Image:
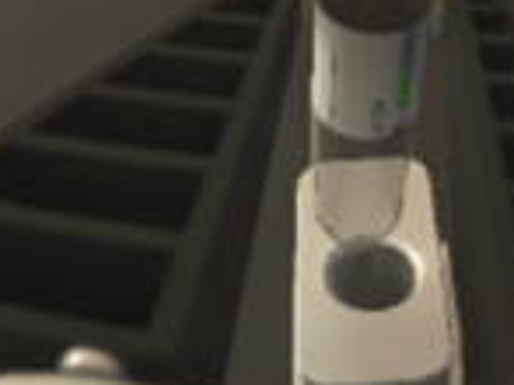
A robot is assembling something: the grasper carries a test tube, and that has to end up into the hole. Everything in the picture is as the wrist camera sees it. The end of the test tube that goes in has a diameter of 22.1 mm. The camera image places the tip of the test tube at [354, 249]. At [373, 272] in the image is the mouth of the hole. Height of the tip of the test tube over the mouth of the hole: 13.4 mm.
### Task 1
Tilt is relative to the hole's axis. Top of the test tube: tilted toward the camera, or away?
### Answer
Toward
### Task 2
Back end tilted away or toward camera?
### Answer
toward
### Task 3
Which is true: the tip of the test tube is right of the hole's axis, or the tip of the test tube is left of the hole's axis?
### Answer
Left
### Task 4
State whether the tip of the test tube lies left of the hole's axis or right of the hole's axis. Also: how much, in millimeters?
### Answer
4.6 mm left
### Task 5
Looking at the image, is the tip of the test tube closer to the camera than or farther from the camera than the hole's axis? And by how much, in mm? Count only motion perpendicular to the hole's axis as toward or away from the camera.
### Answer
1.2 mm closer
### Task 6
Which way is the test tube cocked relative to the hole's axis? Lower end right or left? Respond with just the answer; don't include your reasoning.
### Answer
Left
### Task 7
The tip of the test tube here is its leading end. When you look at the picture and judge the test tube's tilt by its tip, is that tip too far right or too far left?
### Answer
The tip is too far left.
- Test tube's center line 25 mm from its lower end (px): [358, 193]
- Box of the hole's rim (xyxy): [330, 238, 416, 307]
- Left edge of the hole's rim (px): [330, 275]
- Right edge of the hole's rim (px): [416, 268]
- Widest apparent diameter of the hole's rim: 86 px
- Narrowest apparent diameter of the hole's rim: 69 px
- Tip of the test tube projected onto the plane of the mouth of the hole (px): [357, 277]
